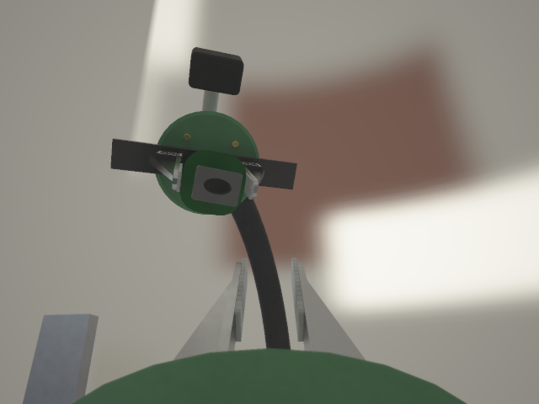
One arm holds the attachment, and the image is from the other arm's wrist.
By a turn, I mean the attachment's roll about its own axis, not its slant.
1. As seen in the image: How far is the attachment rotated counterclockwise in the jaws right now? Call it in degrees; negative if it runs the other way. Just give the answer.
-4

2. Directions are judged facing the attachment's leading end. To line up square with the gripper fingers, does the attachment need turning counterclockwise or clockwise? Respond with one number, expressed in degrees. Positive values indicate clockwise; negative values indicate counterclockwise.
-4

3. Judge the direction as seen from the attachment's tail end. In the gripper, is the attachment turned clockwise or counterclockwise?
counterclockwise

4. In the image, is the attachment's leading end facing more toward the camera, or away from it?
toward
